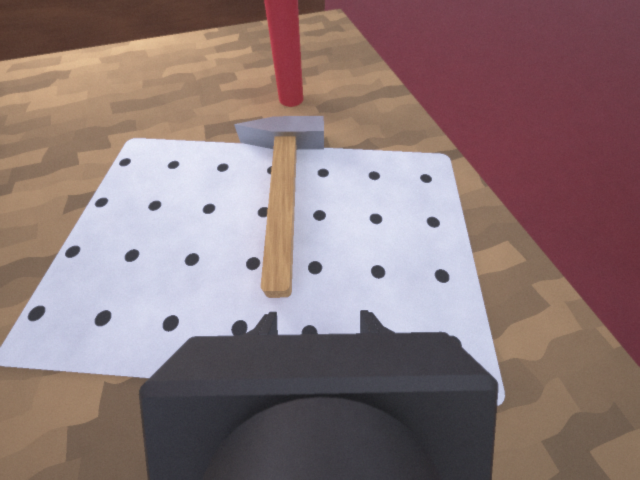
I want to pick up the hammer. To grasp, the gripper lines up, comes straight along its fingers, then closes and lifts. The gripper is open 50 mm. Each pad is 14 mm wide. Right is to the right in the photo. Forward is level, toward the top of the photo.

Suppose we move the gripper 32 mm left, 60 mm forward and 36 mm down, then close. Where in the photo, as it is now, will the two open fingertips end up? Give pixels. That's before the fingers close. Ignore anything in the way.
[250, 258] and [310, 257]

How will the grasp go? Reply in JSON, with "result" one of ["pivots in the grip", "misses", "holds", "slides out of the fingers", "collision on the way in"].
{"result": "pivots in the grip"}

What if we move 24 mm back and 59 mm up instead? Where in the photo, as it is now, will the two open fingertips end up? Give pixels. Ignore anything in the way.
[248, 363] and [387, 360]

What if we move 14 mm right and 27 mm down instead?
[302, 331] and [373, 330]

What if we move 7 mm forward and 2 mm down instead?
[279, 313] and [358, 311]

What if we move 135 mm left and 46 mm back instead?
[11, 415] and [107, 413]

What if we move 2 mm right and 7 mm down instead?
[282, 326] and [361, 325]

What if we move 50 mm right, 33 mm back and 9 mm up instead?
[367, 387] and [463, 385]

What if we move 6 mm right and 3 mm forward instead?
[288, 318] and [369, 317]
